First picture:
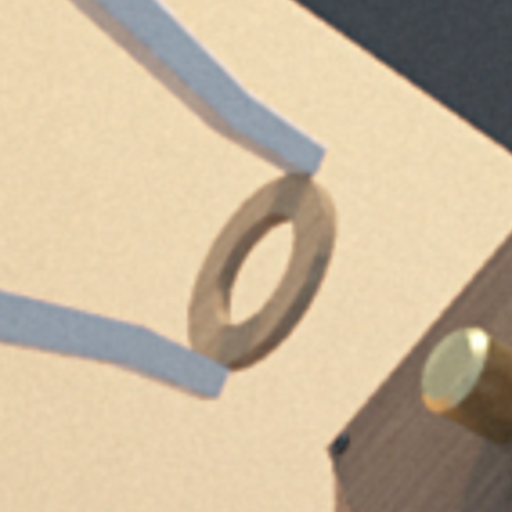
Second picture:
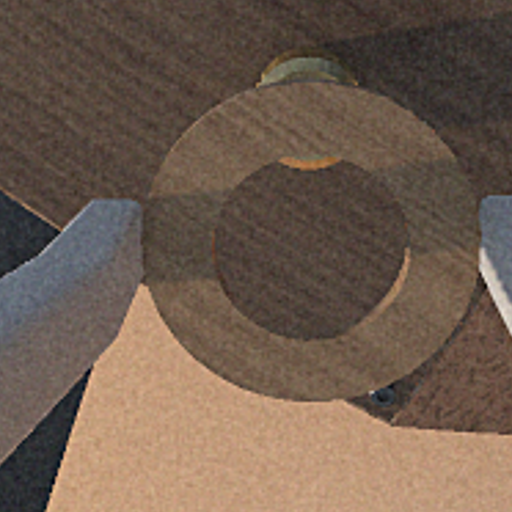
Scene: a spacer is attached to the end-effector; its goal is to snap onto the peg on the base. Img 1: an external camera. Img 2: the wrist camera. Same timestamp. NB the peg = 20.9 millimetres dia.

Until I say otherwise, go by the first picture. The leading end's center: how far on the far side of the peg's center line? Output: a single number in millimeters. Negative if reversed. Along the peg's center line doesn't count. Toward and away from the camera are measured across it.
10.0
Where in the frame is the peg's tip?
(447, 365)
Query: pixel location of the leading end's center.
(269, 277)
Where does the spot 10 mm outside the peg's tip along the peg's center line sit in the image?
(413, 346)
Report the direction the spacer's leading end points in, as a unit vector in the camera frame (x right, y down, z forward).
[0.65, 0.39, 0.65]
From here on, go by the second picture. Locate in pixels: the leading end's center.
(311, 241)
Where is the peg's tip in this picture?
(308, 115)
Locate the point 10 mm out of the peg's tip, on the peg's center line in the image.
(308, 125)
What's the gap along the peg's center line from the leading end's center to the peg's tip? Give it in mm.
43.7 mm
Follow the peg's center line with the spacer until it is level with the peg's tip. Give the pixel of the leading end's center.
(310, 171)
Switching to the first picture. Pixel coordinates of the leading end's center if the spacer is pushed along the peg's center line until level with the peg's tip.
(422, 363)
